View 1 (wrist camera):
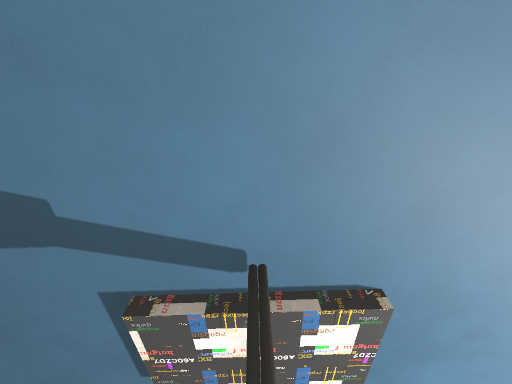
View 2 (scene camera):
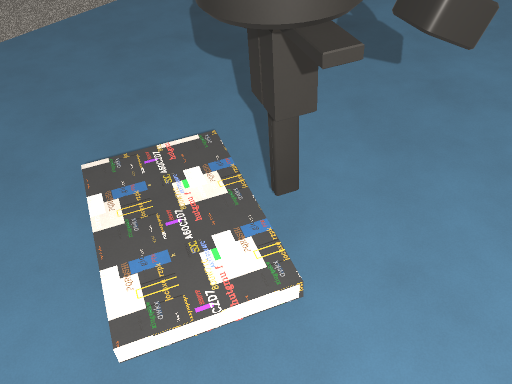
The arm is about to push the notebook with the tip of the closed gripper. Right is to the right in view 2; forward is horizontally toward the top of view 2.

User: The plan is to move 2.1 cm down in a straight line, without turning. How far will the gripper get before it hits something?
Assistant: About 0.6 cm
